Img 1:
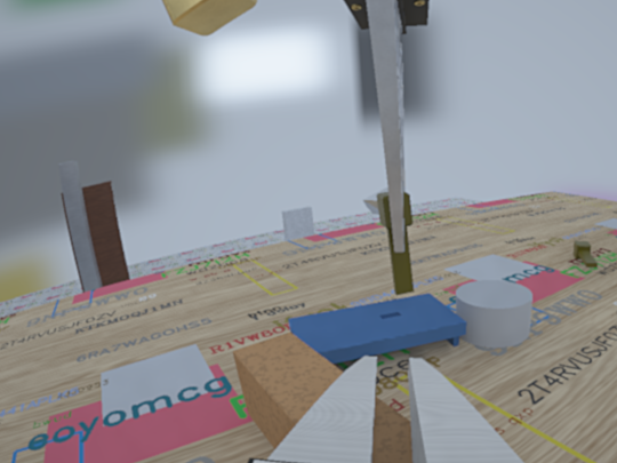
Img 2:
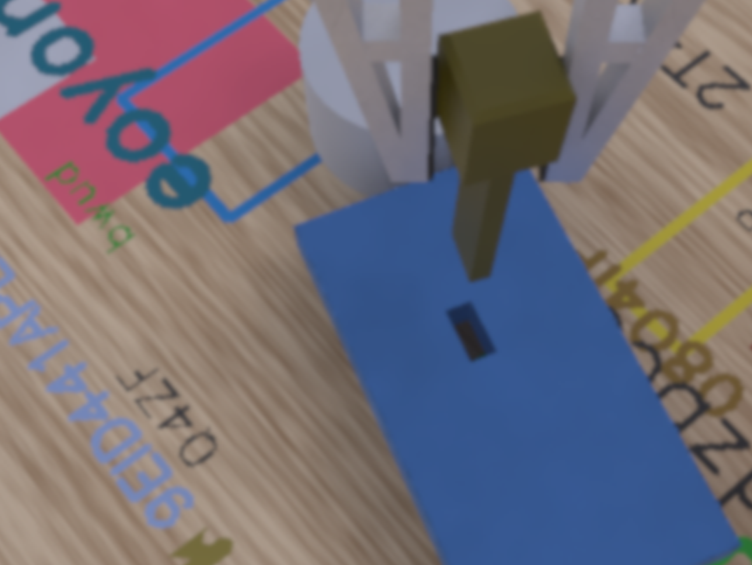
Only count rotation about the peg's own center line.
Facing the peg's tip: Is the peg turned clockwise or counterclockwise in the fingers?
Clockwise
